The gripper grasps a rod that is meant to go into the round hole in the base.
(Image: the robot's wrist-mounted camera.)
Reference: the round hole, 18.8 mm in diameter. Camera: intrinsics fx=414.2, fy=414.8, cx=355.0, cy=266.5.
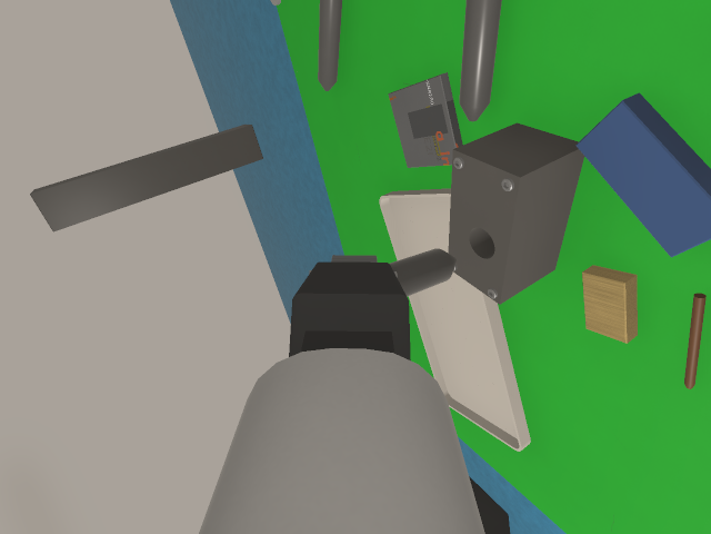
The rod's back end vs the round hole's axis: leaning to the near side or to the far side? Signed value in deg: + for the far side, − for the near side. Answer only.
-15

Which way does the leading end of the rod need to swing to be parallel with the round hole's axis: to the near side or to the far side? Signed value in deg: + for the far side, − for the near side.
-15

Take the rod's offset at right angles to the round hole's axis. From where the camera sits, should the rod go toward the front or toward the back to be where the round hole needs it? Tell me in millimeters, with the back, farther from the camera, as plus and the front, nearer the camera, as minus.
+2 mm

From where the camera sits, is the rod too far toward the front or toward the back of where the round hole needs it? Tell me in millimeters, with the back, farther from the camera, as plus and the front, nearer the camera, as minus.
-2 mm
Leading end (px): (452, 260)
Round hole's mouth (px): (481, 243)
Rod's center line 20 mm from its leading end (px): (426, 269)
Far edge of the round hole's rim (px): (472, 248)
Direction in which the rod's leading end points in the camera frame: [0.78, -0.24, 0.58]
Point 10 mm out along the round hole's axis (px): (468, 250)
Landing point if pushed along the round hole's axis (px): (484, 243)
